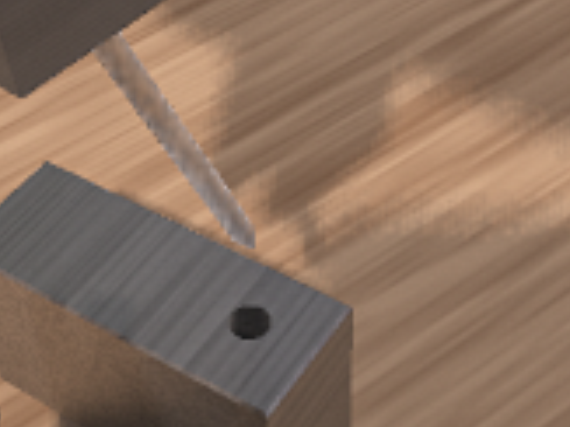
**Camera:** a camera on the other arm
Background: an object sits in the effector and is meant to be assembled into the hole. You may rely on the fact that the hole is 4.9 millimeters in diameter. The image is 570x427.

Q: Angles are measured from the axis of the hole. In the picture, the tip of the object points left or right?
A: right
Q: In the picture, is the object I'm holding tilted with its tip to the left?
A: No
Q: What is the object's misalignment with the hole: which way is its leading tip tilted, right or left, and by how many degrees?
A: Right, 15 degrees
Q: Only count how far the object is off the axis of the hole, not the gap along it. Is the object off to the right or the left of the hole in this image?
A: The right
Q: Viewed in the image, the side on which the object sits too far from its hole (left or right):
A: Right
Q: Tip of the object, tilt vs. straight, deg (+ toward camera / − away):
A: -15°
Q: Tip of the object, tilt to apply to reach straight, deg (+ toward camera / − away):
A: 15°
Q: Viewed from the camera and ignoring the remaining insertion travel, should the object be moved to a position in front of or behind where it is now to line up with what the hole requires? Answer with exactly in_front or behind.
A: in_front
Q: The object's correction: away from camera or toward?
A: Toward the camera.
